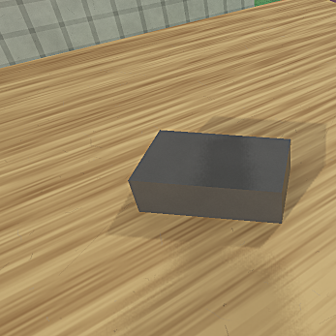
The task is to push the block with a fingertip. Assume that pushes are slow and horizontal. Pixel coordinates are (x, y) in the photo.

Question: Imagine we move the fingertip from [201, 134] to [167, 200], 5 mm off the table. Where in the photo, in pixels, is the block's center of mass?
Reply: [217, 174]

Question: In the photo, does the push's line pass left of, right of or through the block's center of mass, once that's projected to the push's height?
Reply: Left of it

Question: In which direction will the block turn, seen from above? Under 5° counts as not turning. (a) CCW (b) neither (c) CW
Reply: a
